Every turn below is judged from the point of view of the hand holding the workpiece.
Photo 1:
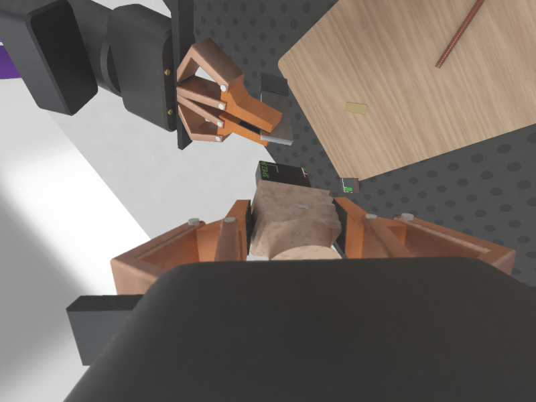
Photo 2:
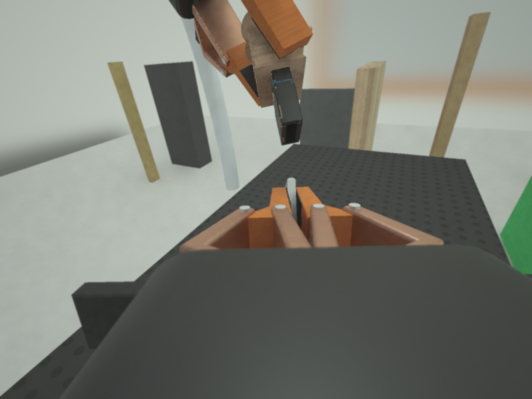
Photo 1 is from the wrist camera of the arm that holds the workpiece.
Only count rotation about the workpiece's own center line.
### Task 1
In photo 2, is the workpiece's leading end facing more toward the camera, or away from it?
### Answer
toward
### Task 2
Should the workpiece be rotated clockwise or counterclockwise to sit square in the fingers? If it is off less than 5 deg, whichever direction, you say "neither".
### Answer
counterclockwise
